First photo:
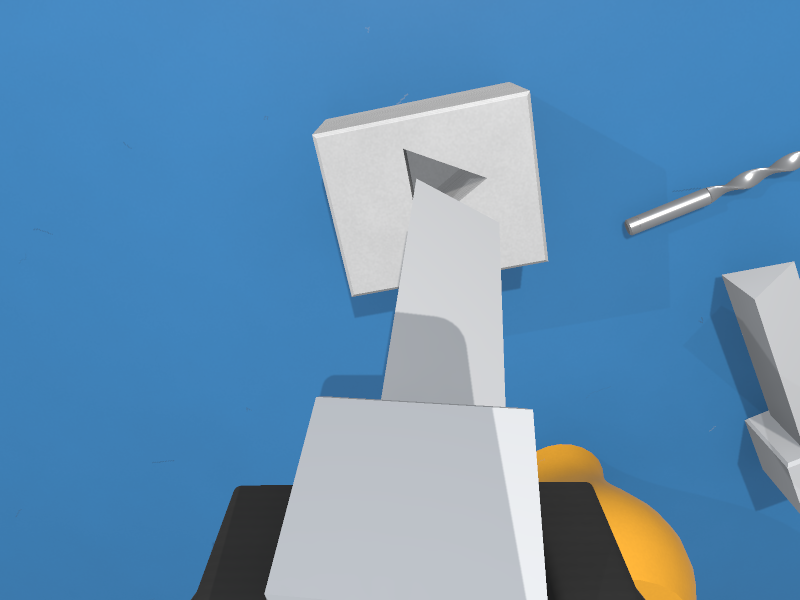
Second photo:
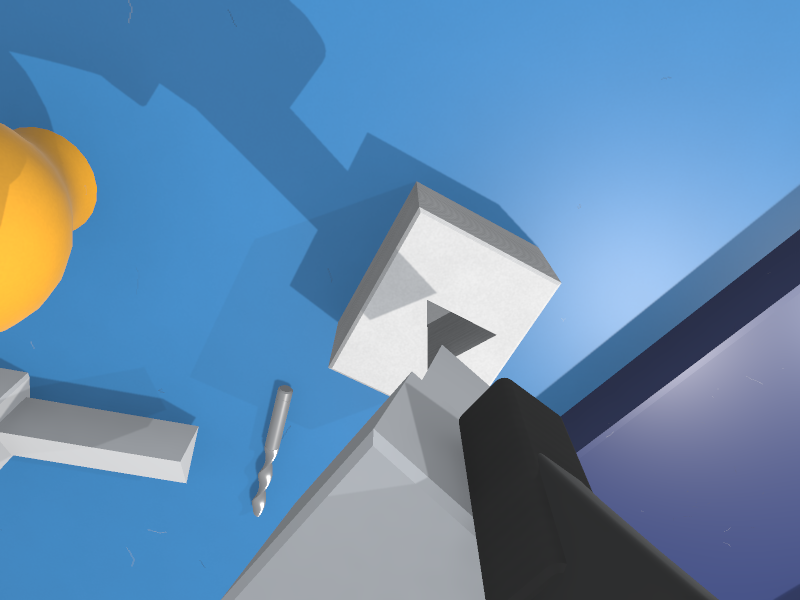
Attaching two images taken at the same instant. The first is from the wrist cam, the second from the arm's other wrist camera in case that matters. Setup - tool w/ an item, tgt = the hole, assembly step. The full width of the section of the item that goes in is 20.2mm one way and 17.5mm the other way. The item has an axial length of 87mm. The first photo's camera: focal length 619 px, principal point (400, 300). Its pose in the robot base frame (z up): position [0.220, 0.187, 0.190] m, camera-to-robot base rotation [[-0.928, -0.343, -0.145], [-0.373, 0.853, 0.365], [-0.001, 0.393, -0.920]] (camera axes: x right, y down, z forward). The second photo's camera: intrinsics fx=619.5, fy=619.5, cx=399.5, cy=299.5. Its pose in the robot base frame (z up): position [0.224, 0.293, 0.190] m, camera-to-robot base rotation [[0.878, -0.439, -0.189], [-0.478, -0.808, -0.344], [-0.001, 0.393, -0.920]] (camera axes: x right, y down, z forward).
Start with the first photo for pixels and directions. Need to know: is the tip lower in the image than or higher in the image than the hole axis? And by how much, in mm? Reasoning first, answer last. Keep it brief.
Tip at (444, 220), hole at (436, 187)
Gap along the axis ≈ 29.5 mm
Pushed straight in, it lands at (436, 189)
Its miss has a component of 1.6 px down in the image
Scale that way ≈ 3.85 px/mm
Offset = 1.6 / 3.85 = 0.4 mm
=> lower, 0.4 mm
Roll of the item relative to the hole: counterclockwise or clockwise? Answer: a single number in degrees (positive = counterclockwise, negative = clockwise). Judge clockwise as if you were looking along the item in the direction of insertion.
-10
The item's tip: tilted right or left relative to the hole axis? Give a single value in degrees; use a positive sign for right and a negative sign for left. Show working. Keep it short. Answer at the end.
Tip at (444, 220)
50 mm back along its center line: (428, 403)
If it were straight, that would be at (467, 319)
The difference has a component of 34.1 px left
At about 6.83 px/mm, that's 34.1 / 6.83 = 5.0 mm
Its back end leans asin(5.0 / 50) = 6° that way, so its tip points right
=> 6
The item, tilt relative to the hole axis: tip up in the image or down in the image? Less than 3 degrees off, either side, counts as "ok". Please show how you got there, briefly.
Tip at (444, 220)
50 mm back along its center line: (428, 403)
If it were straight, that would be at (467, 319)
The difference has a component of 92.3 px down in the image
At about 6.01 px/mm, that's 92.3 / 6.01 = 15.4 mm
Its back end leans asin(15.4 / 50) = 18° that way, so its tip points up in the image
=> up
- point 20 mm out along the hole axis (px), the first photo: (441, 207)
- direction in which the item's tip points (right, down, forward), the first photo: [0.10, -0.65, 0.75]
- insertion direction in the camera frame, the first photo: [0.00, -0.39, 0.92]
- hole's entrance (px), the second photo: (450, 335)
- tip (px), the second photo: (458, 390)
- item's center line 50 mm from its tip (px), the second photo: (432, 471)
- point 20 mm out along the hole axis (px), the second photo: (456, 371)
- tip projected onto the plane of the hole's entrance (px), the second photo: (449, 335)
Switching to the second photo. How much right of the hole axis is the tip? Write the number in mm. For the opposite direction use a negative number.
-0.3
